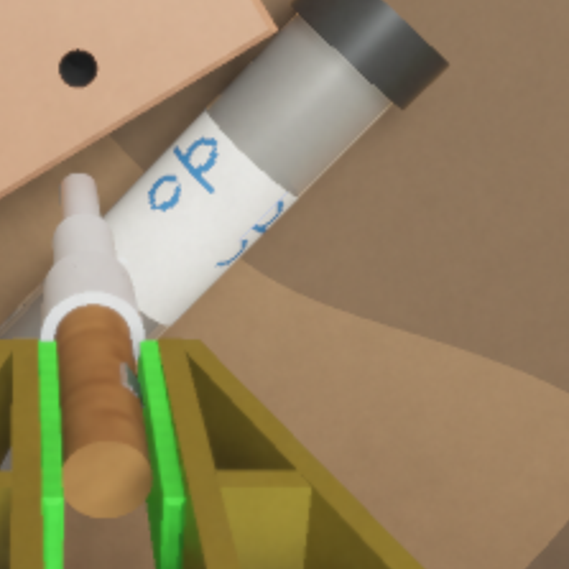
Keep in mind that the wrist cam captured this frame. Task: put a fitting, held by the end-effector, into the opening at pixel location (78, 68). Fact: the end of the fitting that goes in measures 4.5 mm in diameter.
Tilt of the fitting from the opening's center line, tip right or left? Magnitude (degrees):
4° left
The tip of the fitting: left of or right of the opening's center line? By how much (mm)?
0.9 mm right
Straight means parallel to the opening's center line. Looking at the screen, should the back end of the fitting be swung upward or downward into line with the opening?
upward
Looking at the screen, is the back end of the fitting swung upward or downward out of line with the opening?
downward
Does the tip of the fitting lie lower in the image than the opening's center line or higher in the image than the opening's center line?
lower
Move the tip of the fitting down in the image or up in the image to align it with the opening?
up
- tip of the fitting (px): (78, 189)
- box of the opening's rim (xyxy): [58, 49, 97, 88]
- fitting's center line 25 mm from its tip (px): (87, 280)
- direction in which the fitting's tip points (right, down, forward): [0.00, -0.42, 0.91]
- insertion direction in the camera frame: [0.08, -0.29, 0.95]
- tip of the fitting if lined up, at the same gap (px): (72, 94)
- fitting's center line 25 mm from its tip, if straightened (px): (68, 250)
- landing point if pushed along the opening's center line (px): (83, 155)
